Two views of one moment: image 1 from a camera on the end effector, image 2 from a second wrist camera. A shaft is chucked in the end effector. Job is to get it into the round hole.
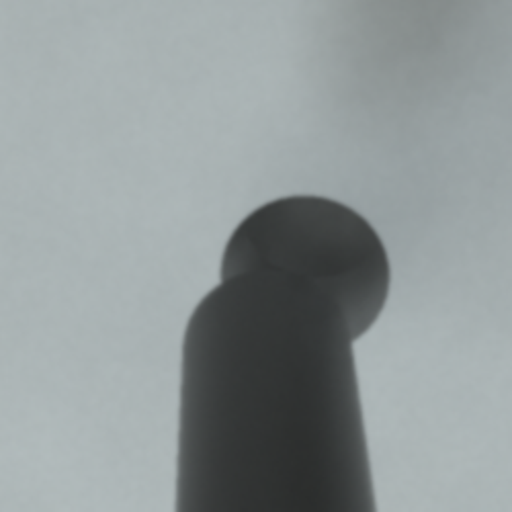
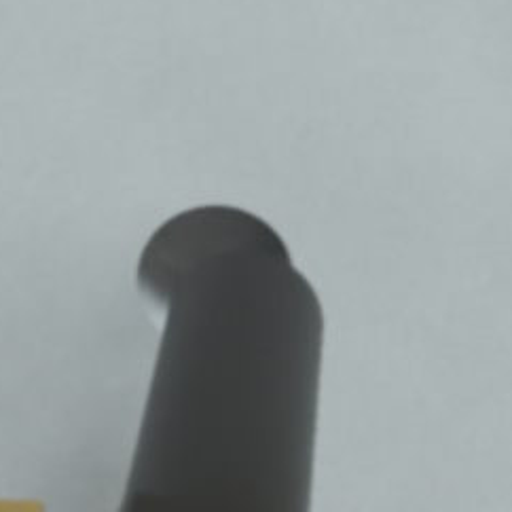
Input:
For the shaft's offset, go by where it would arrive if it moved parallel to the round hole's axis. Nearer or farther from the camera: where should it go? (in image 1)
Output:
nearer
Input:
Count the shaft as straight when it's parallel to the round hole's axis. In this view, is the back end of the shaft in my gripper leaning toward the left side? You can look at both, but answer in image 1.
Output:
No
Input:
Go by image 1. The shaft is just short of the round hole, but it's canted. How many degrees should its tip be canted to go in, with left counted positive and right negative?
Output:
-5°
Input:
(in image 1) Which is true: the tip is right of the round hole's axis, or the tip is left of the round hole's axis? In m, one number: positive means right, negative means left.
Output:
-0.002
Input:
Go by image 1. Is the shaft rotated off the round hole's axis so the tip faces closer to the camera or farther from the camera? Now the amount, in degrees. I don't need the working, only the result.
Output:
farther, 1°
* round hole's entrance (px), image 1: (305, 275)
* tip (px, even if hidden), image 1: (266, 339)
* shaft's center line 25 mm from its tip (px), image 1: (273, 472)
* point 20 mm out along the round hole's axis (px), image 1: (291, 368)
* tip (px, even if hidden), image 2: (246, 314)
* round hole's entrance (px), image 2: (215, 279)
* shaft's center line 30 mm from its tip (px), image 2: (222, 467)
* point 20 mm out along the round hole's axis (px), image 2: (219, 366)
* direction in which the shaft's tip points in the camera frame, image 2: [0.11, -0.23, 0.97]
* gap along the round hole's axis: 0.011 m
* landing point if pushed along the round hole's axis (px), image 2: (243, 267)
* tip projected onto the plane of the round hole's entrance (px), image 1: (275, 289)
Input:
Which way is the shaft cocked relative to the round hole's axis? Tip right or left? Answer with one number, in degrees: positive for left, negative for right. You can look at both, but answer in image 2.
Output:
-5
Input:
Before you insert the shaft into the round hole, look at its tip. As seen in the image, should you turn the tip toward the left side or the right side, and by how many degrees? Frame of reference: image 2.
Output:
The left side, 5 degrees
